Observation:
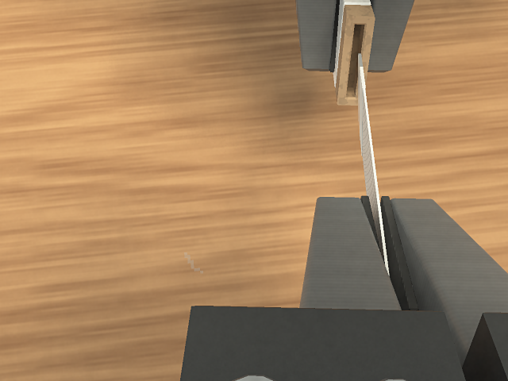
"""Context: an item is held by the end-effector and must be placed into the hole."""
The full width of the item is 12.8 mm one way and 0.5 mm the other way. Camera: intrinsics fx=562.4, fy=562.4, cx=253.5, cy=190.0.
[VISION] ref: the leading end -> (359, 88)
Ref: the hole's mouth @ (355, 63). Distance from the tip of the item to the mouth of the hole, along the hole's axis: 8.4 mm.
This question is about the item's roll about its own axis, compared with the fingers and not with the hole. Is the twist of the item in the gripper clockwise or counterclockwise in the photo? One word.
counterclockwise
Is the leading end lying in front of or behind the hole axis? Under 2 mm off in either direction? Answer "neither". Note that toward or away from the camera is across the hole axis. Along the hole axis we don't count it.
neither
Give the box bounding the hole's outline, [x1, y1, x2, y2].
[345, 25, 364, 98]
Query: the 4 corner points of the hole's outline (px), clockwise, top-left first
(354, 25), (364, 25), (355, 98), (345, 97)
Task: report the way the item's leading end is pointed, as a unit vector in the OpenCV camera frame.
[0.07, -0.68, 0.73]
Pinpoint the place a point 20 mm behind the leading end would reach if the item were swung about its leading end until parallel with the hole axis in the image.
(373, 159)
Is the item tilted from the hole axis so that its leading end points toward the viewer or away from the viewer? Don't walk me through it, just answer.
Toward
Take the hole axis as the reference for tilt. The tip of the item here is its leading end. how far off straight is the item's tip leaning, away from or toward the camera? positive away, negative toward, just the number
-3°
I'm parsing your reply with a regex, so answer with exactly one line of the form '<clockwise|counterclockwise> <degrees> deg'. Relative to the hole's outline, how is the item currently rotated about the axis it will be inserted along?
counterclockwise 7 deg
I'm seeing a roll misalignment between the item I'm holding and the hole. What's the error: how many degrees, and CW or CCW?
7° CCW
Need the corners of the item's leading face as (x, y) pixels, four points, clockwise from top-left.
(358, 54), (361, 53), (360, 119), (358, 119)
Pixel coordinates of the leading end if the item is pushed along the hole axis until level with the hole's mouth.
(354, 64)
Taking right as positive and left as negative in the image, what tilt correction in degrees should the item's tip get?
-2°
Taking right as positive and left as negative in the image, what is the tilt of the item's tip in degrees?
2°
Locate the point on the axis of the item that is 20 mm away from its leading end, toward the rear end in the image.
(368, 166)
